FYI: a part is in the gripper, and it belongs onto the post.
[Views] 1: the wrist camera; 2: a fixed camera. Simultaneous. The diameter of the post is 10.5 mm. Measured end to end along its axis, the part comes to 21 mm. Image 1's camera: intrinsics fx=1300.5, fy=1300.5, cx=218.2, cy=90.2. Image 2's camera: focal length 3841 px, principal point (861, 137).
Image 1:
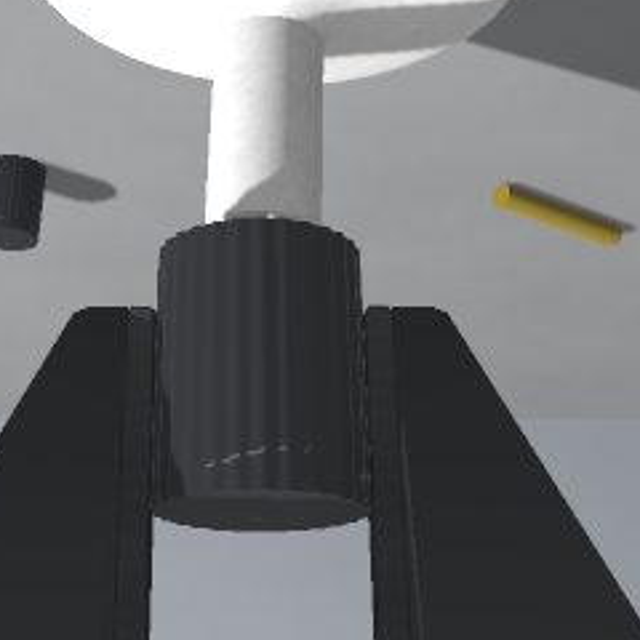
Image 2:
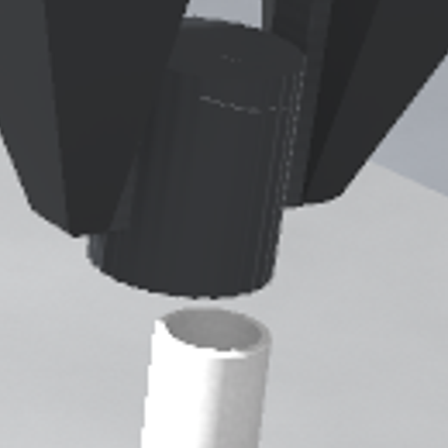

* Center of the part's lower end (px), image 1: (259, 256)
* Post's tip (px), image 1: (262, 233)
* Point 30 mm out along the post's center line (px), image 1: (250, 587)
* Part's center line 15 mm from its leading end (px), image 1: (260, 435)
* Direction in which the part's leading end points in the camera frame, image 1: [0.01, -0.88, 0.48]
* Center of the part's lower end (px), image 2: (180, 262)
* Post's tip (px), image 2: (213, 330)
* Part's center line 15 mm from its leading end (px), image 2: (202, 108)
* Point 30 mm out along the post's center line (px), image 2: (249, 20)
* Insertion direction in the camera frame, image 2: [-0.16, 0.93, 0.34]
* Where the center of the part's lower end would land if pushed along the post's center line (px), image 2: (175, 307)
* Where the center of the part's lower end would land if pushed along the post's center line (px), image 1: (260, 207)
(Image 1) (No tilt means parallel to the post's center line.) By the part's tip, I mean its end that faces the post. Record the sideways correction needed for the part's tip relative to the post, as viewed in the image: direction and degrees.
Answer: Right, 2°
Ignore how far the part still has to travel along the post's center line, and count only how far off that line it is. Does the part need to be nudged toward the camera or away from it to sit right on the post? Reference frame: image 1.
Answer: Away from it
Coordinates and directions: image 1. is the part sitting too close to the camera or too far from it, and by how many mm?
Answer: too close to the camera, 5.7 mm
